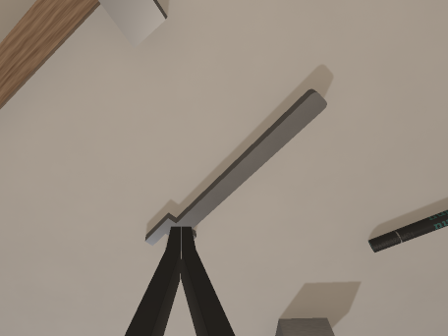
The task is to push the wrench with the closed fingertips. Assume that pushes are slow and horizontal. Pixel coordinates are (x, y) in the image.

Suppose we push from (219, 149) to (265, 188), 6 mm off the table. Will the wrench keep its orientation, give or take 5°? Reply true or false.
false
